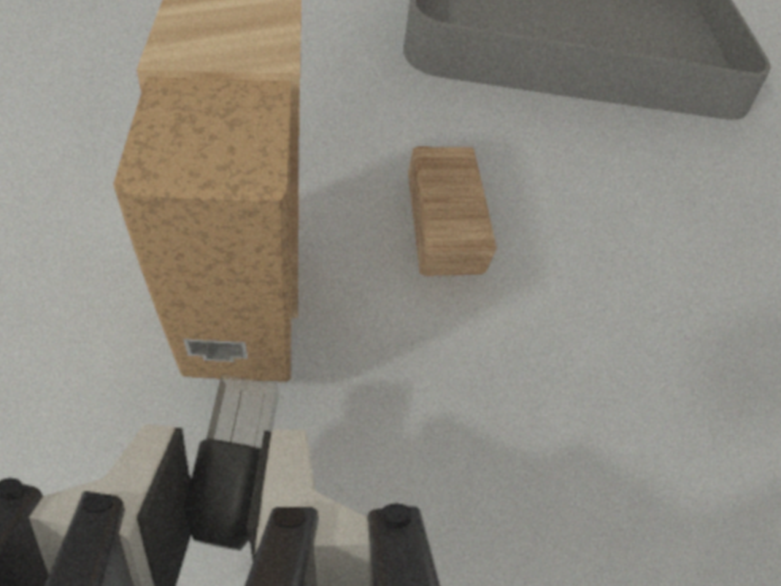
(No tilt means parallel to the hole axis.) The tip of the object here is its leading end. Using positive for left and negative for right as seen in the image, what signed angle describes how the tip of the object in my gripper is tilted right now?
-8°

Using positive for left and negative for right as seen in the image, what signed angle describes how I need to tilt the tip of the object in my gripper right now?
8°

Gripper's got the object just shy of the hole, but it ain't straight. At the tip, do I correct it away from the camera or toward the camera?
Away

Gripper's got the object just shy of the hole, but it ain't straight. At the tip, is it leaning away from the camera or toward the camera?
Toward

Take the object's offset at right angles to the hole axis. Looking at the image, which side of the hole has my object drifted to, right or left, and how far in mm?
Right, 7.9 mm

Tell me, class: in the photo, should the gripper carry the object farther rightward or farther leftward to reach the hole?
It should carry it farther leftward.

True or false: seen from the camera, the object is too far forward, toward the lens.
True
